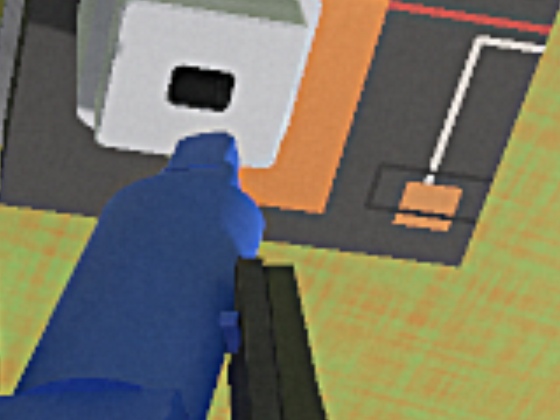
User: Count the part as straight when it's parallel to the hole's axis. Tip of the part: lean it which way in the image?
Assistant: Left

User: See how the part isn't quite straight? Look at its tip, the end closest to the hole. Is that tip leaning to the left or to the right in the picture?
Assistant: Right

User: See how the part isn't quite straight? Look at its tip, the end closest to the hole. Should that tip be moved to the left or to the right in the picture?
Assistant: Left

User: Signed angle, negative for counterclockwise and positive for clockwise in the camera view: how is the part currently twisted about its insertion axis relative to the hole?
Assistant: -24°

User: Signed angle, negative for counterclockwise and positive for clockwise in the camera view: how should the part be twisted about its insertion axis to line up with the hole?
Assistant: 24°

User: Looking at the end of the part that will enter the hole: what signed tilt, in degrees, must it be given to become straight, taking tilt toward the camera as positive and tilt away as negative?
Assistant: 6°

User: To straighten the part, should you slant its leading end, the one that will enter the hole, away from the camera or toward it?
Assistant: toward

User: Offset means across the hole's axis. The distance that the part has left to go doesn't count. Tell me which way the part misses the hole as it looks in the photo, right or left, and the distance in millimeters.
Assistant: Right, 1 millimeter

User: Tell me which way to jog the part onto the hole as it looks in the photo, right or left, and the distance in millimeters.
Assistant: Left, 1 millimeter

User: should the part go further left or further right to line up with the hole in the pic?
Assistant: further left

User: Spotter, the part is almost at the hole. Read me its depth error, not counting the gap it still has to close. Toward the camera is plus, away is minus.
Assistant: +1 mm

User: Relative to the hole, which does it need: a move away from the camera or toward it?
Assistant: away

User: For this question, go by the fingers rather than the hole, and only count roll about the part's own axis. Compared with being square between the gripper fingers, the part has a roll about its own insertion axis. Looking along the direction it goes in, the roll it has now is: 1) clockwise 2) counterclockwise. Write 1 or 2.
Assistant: 2

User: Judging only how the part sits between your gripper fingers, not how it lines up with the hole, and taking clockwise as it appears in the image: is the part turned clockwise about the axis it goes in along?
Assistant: No

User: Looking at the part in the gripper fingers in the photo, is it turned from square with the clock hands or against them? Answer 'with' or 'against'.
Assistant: against
